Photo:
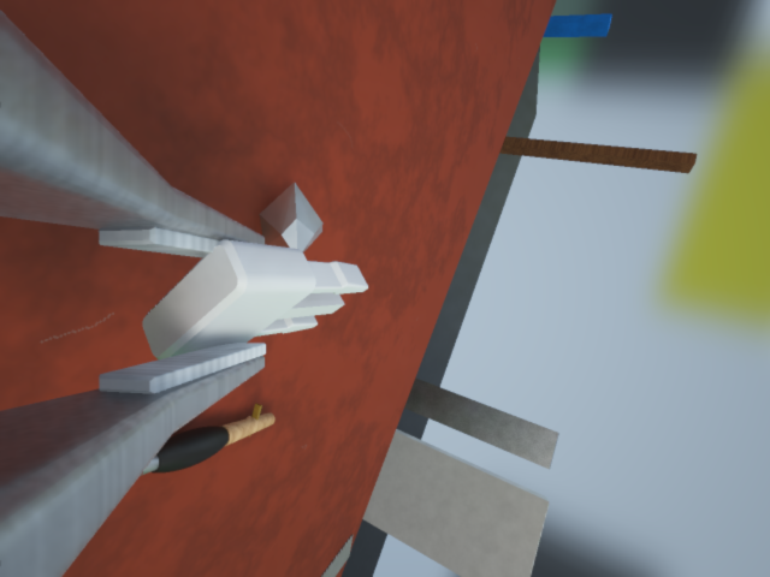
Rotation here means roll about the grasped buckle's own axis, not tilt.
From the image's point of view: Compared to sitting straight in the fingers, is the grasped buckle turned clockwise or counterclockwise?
counterclockwise
